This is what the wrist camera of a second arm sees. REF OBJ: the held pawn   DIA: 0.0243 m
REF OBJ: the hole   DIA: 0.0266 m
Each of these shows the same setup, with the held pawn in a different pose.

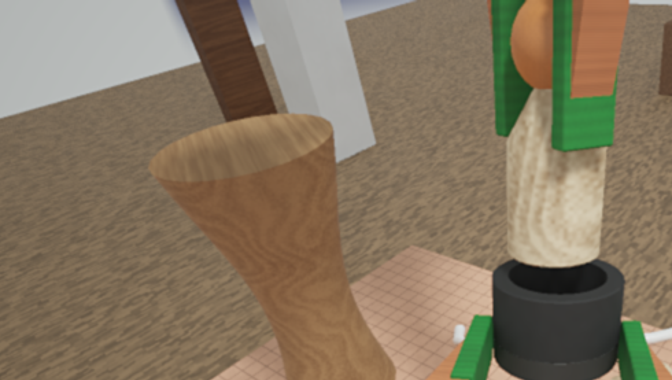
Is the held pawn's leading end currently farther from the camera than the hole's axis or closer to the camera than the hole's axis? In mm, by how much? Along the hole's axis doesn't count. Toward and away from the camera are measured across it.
farther, 2.0 mm
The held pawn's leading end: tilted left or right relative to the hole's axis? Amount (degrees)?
0°
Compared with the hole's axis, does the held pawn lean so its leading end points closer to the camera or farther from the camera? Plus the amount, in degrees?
0°

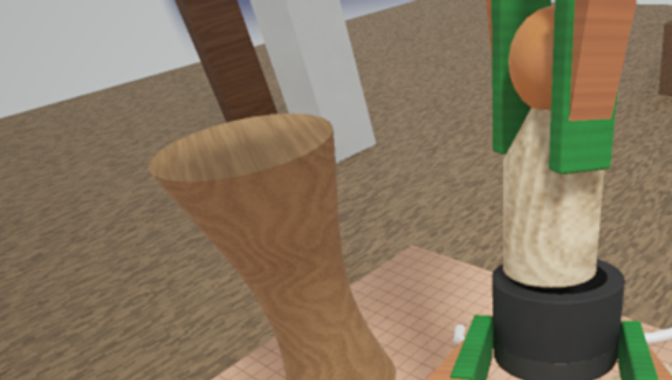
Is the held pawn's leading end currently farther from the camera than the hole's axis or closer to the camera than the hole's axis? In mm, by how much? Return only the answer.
closer, 1.2 mm
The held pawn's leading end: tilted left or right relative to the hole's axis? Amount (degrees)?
left, 1°
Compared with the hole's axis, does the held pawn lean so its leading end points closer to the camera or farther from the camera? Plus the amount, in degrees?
0°

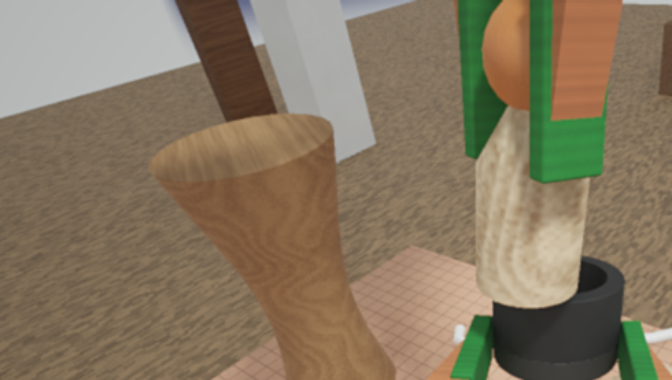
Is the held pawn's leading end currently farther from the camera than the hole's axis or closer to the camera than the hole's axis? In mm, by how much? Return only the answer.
closer, 15.6 mm
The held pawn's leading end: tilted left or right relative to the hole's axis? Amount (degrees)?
left, 3°
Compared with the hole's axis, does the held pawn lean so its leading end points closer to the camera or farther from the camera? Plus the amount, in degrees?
farther, 5°
